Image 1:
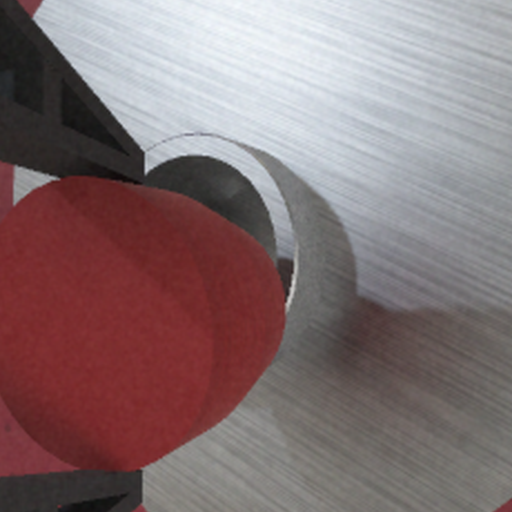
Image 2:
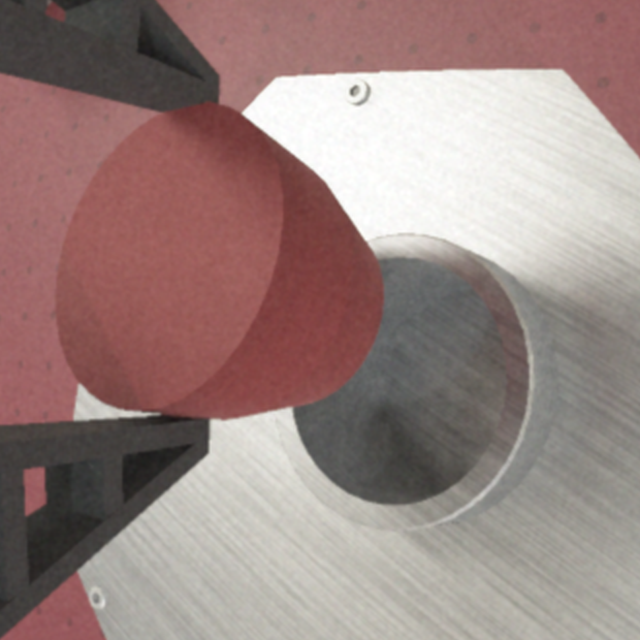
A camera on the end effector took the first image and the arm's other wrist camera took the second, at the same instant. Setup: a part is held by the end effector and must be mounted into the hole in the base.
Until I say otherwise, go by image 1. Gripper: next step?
Tilt the part's rear end 6 degrees toward the top of the picture and 2 degrees away from the viewer, pivoting on its leading end. Shift the part 6.7 mm toward the top of the picture and 9.7 mm away from the viewer. Then guide it straight in.
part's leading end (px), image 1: (209, 307)
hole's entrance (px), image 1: (187, 259)
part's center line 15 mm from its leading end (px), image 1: (142, 319)
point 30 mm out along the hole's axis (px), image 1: (37, 244)
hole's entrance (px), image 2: (390, 380)
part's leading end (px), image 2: (300, 309)
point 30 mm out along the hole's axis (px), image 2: (233, 359)
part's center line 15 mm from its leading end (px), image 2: (220, 277)
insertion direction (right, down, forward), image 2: [0.51, 0.13, 0.85]
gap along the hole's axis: 7.9 mm
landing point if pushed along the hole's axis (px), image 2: (336, 318)
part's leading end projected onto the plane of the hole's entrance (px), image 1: (239, 307)
